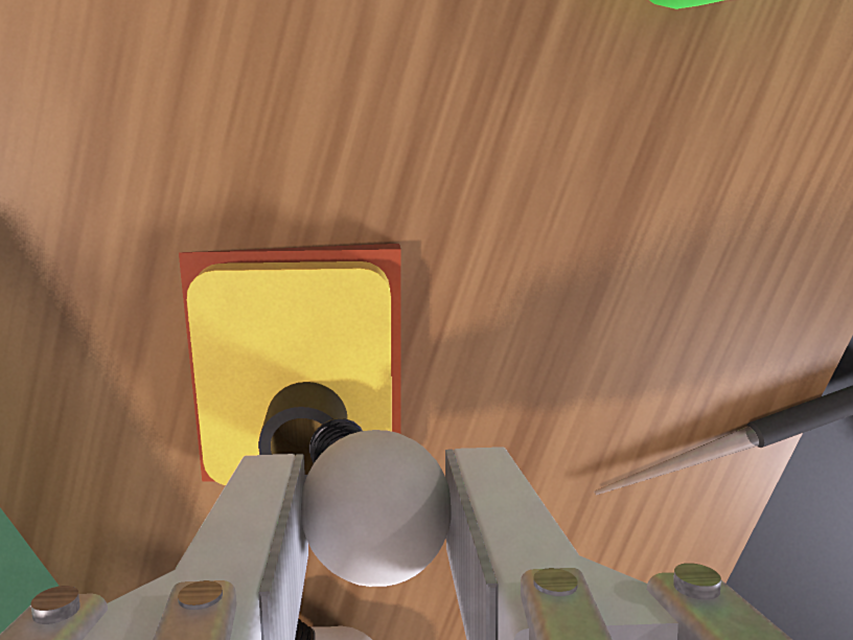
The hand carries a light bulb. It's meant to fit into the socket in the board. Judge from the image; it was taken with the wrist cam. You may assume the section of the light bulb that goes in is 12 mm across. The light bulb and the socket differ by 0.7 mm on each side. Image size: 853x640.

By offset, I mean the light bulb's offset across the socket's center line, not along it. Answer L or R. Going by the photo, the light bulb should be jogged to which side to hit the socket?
L
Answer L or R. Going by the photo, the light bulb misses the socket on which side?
R
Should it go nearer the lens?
No
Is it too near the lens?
Yes
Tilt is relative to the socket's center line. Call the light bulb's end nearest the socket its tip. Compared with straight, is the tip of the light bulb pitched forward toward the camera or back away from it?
The tip is pitched back away from the camera.
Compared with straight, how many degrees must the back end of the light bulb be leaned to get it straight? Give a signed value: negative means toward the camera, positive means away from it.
+7.4°
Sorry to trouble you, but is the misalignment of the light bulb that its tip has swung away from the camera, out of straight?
Yes
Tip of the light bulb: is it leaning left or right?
Left.
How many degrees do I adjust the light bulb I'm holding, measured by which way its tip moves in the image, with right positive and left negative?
15.4°
